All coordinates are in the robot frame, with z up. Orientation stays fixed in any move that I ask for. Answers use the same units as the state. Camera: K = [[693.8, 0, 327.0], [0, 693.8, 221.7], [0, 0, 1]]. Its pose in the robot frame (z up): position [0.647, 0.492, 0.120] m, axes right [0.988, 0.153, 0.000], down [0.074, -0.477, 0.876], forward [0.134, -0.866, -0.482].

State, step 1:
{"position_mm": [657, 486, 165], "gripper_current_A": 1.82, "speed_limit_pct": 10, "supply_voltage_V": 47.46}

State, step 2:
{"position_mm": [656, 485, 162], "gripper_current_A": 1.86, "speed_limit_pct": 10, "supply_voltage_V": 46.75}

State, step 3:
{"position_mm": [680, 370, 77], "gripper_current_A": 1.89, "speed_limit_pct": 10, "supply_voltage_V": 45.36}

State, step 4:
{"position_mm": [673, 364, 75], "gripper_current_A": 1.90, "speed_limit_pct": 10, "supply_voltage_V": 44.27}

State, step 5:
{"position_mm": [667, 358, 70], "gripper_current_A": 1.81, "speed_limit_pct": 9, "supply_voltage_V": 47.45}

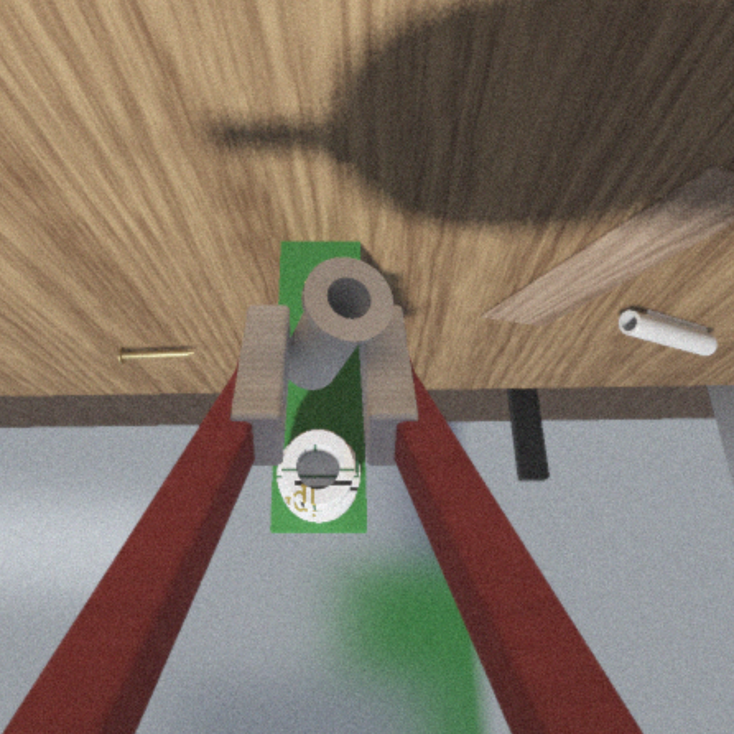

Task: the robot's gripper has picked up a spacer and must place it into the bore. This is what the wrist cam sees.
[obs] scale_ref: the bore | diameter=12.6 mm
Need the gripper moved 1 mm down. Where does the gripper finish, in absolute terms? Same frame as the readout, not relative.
[667, 358, 69]

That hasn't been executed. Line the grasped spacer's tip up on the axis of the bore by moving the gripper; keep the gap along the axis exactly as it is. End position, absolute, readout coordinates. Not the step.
[668, 358, 81]

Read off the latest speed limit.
9%

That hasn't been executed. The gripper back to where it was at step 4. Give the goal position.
[673, 364, 75]
